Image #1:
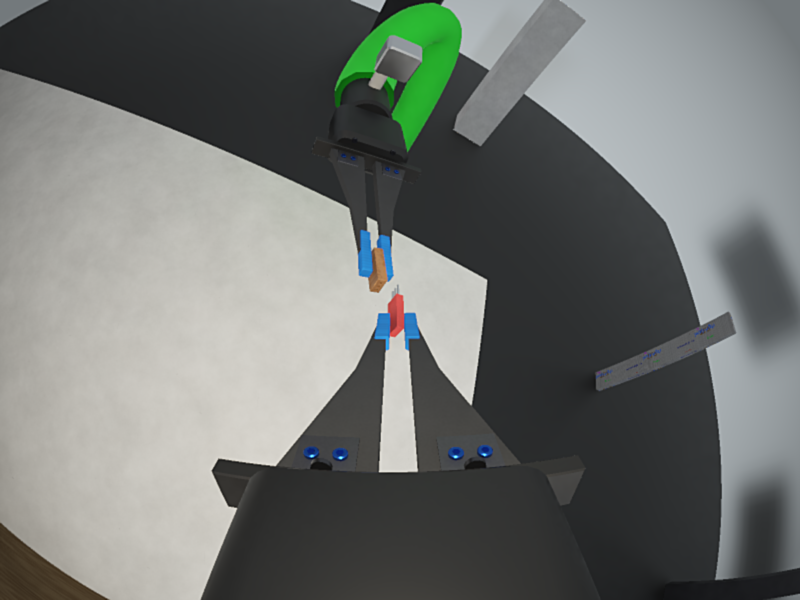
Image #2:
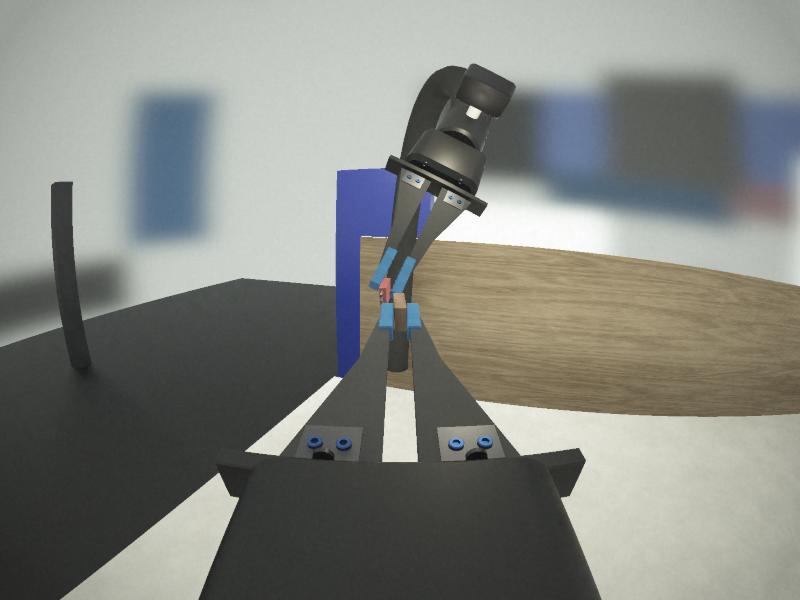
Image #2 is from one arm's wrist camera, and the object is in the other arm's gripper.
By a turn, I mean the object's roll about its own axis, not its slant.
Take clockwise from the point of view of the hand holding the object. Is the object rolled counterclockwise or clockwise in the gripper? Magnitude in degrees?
clockwise, 26.9°

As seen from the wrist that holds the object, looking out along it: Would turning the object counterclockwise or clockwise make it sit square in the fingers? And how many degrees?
counterclockwise, 26.9°
